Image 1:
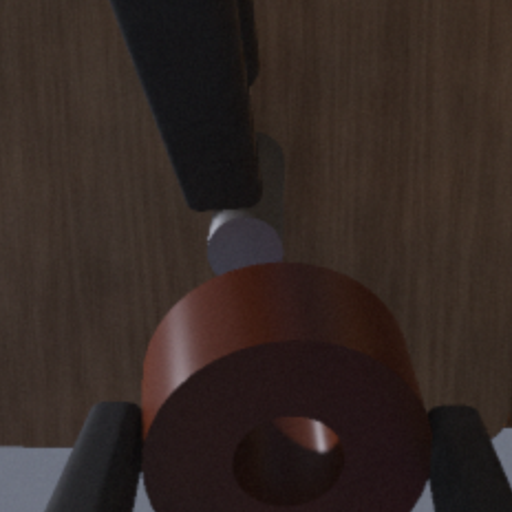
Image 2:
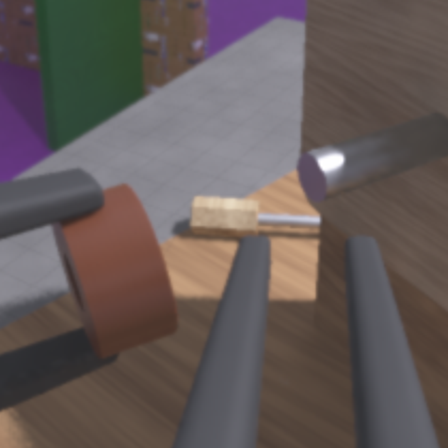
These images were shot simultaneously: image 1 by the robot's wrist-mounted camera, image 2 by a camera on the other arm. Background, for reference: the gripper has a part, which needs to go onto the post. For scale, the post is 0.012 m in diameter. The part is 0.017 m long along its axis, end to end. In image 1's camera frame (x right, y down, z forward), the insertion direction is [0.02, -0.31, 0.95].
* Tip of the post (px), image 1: (245, 252)
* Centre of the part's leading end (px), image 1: (276, 375)
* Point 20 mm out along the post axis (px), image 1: (240, 309)
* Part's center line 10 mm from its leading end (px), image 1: (283, 425)
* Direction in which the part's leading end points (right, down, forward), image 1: [-0.08, -0.42, 0.90]
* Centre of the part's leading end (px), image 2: (148, 258)
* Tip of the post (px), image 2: (311, 177)
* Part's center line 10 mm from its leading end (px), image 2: (103, 273)
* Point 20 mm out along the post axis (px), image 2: (238, 201)
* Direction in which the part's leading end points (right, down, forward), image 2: [0.88, -0.24, 0.41]
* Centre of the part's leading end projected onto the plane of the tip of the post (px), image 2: (317, 202)
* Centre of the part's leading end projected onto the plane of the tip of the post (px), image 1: (279, 236)
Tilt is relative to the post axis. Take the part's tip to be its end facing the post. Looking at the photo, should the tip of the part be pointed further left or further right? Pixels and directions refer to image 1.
It should be pointed further right.
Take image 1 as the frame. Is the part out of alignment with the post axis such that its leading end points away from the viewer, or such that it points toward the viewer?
Toward
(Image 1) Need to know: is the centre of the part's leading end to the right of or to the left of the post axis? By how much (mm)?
5.2 mm right
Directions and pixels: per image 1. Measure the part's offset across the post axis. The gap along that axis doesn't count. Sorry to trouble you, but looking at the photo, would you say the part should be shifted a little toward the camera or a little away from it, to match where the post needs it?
away
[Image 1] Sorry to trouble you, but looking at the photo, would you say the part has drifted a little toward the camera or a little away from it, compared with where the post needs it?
toward
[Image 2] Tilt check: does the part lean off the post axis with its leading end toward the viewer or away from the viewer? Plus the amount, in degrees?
9° toward
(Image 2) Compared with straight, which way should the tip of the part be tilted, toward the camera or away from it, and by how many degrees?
Away from the camera, 9°
